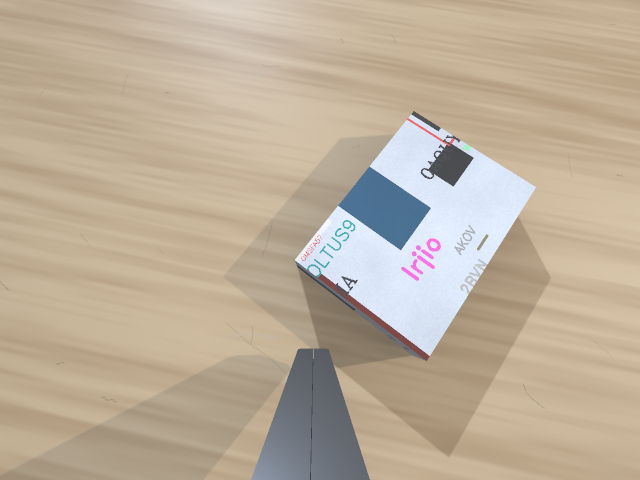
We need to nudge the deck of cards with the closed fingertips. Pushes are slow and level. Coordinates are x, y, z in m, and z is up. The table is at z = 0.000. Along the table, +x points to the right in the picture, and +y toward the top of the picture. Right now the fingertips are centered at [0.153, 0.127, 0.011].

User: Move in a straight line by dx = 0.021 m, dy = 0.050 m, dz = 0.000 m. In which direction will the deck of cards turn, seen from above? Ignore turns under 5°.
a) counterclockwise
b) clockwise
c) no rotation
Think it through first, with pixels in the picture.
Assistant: The push goes from [313, 355] to [364, 226].
In the picture, it goes mostly up.
The center of mass is at [413, 228].
The push's line passes left of the center of mass.
Pushing up, left of the center of mass, turns it clockwise.
Answer: b

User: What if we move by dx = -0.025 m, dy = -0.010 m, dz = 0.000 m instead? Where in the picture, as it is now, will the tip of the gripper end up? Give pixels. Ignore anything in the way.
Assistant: [245, 383]

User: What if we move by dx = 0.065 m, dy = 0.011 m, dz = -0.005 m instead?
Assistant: [475, 323]

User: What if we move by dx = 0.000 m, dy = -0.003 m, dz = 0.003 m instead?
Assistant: [313, 366]
